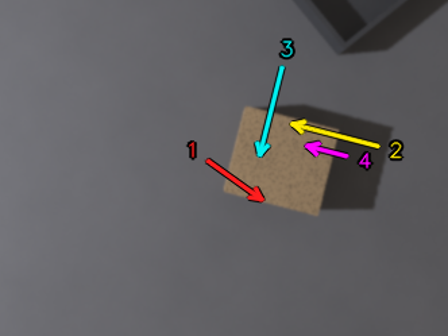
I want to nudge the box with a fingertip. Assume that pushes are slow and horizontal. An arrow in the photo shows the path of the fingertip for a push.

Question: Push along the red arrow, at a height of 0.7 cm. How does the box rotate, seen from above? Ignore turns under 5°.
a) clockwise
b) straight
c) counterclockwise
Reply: c
